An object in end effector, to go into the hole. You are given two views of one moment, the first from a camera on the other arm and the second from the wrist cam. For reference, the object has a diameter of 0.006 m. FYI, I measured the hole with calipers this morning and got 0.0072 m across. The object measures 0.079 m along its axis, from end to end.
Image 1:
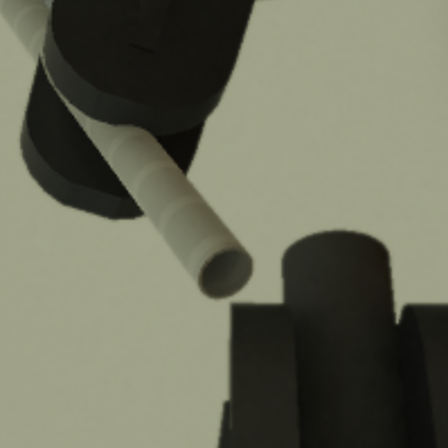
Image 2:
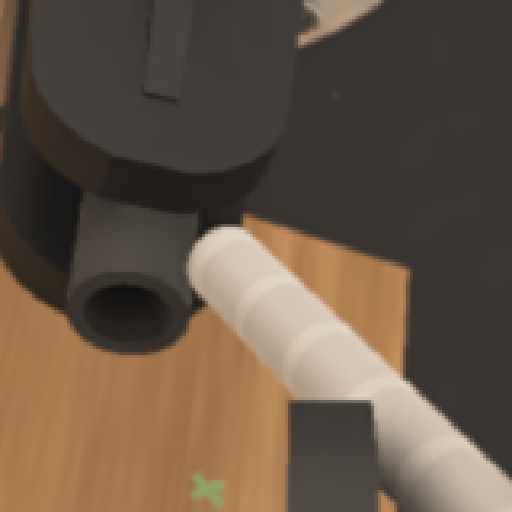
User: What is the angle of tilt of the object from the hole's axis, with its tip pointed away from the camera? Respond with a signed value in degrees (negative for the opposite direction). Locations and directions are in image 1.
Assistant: -21

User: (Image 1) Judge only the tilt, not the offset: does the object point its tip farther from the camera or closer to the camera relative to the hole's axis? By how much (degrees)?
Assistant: 21° closer

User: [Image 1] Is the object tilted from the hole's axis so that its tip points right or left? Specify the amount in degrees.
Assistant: 25° right

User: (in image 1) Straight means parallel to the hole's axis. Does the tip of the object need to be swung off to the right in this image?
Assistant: No.

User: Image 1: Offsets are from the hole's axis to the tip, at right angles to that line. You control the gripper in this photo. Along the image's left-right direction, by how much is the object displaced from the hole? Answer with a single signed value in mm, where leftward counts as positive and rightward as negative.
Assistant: +10.5 mm

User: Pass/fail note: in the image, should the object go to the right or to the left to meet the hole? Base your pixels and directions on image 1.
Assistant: To the right

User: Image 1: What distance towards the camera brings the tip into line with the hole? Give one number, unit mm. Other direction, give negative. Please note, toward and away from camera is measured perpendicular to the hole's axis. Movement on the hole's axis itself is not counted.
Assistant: 4.8

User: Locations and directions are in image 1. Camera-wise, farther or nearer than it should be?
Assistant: Farther
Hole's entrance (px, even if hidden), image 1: (335, 260)
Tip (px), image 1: (226, 273)
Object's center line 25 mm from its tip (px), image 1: (135, 156)
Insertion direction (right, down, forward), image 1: [0.01, 0.81, -0.59]
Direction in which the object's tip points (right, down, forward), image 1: [0.42, 0.48, -0.77]
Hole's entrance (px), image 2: (127, 314)
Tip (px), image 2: (223, 262)
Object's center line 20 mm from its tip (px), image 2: (343, 383)
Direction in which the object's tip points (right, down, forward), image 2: [-0.41, -0.40, 0.82]
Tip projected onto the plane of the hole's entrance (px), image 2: (224, 244)
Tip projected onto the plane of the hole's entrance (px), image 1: (226, 290)

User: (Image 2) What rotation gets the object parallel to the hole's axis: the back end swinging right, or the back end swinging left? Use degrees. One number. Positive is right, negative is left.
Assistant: -25

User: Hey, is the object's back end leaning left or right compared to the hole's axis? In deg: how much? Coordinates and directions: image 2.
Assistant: 25° right
